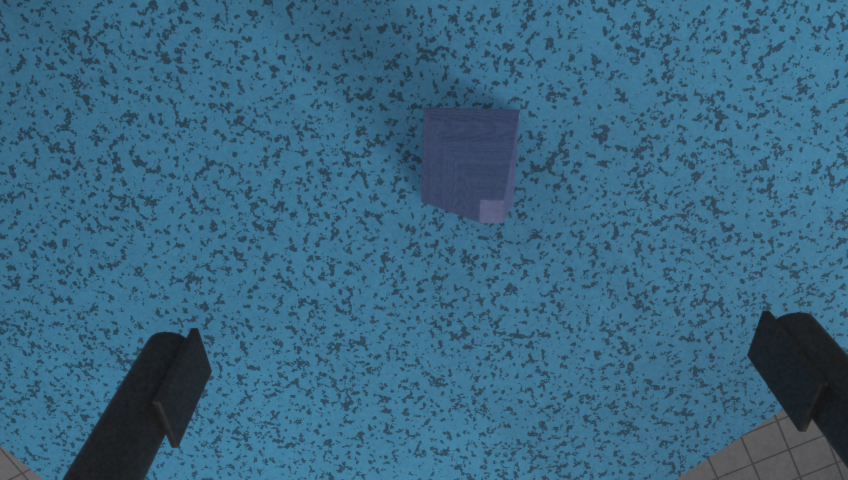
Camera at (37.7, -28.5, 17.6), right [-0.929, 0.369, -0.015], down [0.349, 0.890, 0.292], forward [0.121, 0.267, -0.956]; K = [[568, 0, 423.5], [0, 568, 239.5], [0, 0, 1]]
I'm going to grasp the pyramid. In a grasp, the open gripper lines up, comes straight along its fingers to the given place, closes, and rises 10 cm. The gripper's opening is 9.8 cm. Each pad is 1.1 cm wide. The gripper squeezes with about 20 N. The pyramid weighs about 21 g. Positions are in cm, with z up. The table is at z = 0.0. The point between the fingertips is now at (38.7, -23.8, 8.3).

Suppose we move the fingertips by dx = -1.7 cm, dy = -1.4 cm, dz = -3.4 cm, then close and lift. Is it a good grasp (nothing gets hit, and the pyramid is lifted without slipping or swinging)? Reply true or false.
true

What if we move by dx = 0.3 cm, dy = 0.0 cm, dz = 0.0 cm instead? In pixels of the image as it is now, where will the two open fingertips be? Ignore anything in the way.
(190, 355) and (735, 339)

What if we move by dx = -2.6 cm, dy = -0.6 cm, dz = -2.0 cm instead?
(338, 238) and (820, 221)

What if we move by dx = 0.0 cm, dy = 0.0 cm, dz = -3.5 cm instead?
(262, 280) and (673, 267)

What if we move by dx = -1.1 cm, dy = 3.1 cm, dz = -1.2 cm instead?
(338, 427) and (805, 415)
